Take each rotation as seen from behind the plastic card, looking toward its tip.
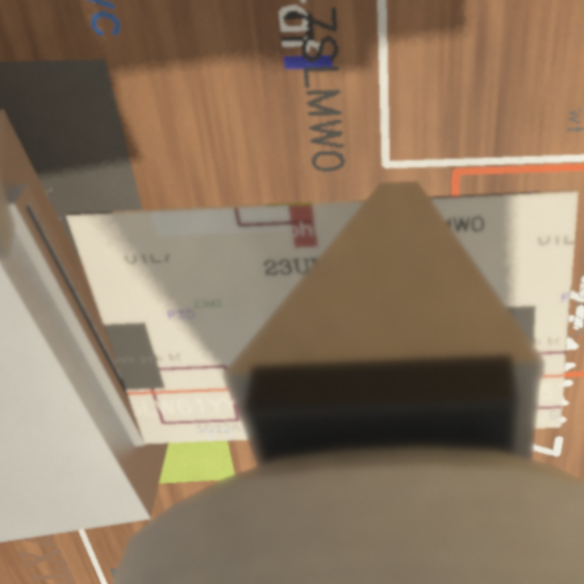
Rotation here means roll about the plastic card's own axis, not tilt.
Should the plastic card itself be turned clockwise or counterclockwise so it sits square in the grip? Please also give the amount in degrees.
counterclockwise, 10°
